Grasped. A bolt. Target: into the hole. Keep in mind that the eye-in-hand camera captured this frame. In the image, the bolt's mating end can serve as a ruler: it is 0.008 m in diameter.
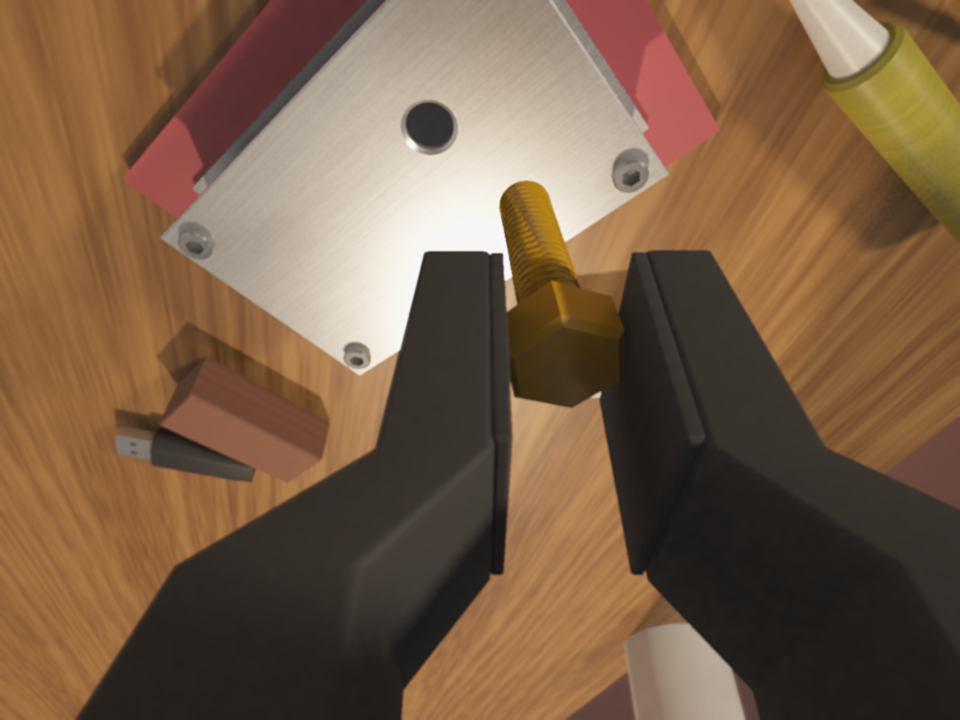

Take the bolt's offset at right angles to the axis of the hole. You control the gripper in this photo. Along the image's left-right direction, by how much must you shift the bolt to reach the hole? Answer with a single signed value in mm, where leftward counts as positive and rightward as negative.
+15.5 mm
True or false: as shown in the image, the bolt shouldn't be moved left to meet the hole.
False
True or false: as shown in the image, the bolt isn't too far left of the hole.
True
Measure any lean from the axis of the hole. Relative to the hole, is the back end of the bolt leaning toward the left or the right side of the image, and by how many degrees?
Toward the right side, 5 degrees
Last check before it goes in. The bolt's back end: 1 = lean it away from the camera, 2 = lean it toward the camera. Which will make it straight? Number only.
1
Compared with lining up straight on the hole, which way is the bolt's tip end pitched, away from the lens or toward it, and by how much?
Away from the lens, 2°
